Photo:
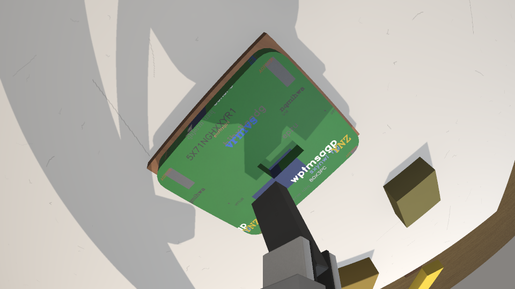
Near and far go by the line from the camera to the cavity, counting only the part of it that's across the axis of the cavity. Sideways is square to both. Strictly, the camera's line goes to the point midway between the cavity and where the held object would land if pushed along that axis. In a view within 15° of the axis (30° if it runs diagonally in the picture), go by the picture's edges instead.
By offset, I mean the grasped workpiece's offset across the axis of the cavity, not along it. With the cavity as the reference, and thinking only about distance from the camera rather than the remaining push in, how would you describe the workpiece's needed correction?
Closer to the camera
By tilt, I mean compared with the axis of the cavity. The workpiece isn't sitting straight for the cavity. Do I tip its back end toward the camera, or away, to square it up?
Toward
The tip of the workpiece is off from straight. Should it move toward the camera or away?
away
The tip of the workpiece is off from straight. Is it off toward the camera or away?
toward
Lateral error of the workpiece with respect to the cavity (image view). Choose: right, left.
Left
